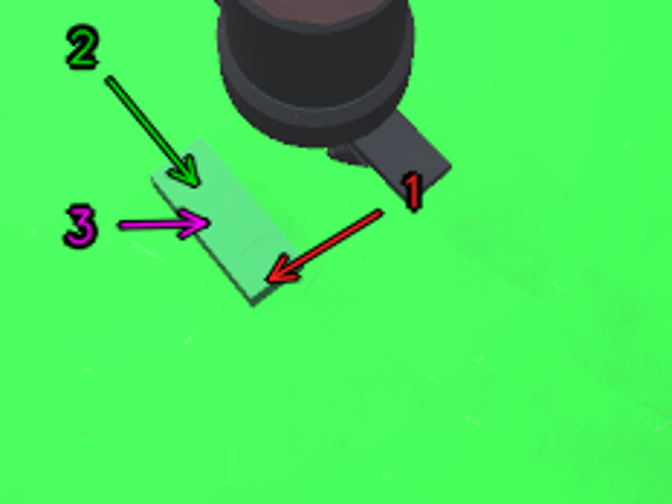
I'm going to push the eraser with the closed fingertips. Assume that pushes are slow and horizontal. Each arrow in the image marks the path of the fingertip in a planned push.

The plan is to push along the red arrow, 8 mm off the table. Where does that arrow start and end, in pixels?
From (379, 213) to (270, 279)

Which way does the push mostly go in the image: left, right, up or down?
left

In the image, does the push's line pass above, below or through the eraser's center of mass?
Below it

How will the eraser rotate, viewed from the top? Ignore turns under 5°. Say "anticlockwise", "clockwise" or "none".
clockwise
